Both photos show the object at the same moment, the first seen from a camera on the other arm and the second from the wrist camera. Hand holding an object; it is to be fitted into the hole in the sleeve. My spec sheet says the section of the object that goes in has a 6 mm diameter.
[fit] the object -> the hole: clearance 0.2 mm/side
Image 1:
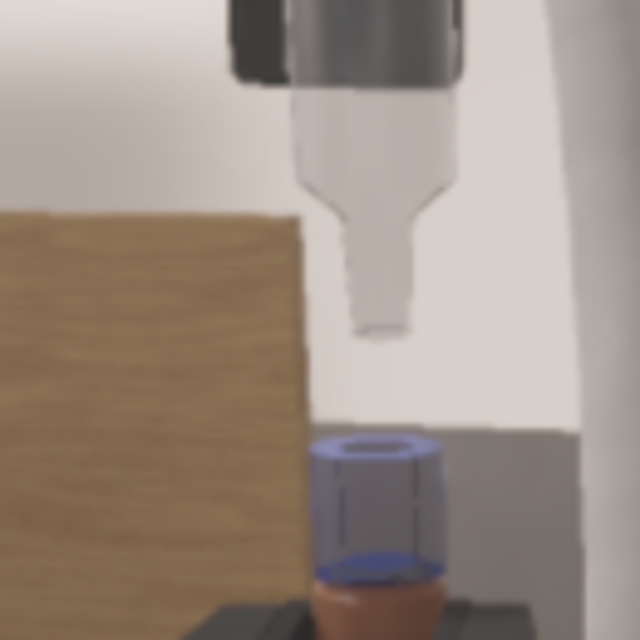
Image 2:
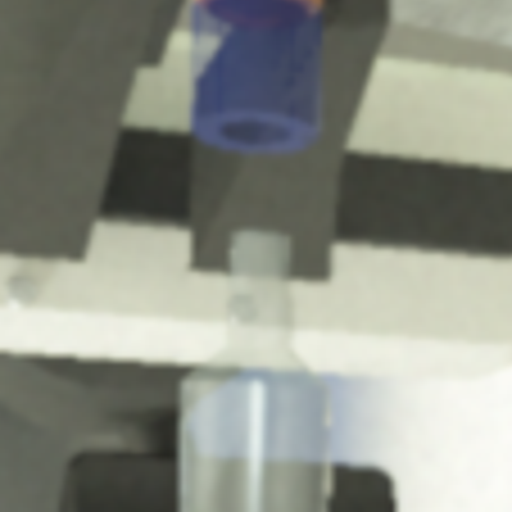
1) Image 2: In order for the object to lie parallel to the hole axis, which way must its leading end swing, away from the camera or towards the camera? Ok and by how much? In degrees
Away, 8.2°
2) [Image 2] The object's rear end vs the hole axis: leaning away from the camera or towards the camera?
Away
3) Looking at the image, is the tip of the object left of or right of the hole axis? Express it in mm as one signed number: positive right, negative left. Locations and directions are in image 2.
+0.7
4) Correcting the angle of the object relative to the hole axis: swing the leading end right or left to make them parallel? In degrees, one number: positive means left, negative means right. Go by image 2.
+0.5
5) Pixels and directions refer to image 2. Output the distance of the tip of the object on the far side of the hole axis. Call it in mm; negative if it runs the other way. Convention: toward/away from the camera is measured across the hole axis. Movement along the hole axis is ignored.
-1.1
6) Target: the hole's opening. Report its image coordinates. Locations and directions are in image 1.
(376, 446)
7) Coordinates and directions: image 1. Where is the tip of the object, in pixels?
(381, 333)
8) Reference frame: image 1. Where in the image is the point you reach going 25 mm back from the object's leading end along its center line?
(370, 20)
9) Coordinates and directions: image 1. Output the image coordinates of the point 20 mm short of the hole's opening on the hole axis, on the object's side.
(369, 202)
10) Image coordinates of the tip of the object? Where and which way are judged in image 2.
(261, 235)
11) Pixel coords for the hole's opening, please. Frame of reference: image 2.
(255, 133)
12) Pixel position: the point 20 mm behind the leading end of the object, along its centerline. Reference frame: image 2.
(255, 466)
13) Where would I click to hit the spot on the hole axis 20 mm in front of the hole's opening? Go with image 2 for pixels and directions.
(250, 361)
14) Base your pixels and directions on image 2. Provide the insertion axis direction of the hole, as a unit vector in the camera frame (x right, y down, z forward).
[0.02, -1.00, 0.02]
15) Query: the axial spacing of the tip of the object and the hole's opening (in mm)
9.2 mm
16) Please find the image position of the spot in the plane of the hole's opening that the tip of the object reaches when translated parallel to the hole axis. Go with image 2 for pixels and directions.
(263, 129)
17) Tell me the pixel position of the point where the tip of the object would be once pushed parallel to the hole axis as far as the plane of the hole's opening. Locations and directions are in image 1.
(385, 444)
